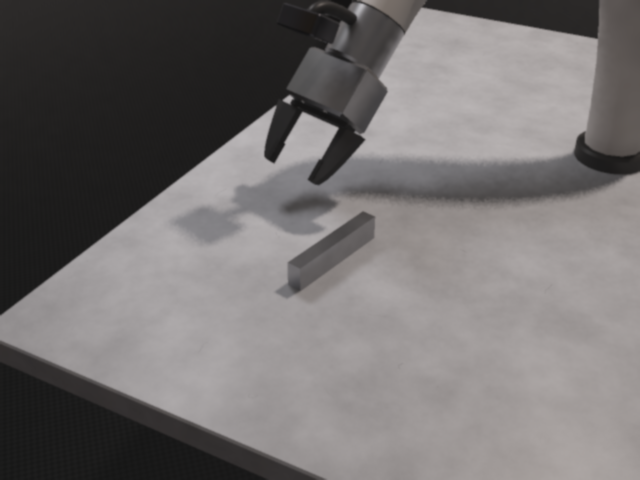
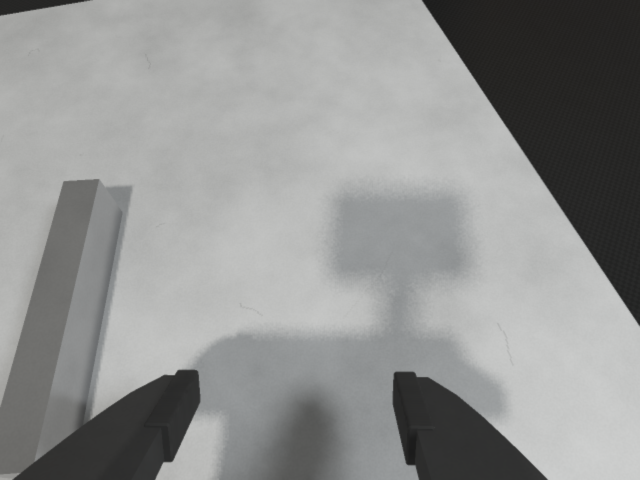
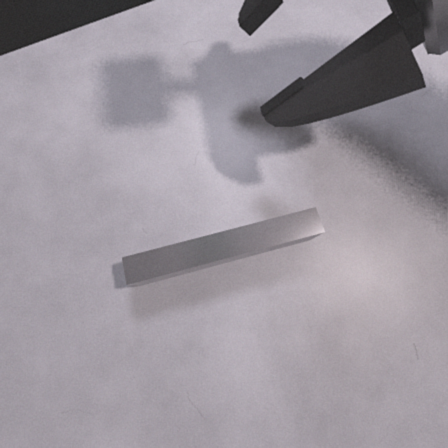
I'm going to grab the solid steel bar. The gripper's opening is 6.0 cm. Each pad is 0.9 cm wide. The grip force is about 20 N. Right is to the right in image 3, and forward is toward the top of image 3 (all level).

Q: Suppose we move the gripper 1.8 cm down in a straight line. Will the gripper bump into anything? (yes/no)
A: no
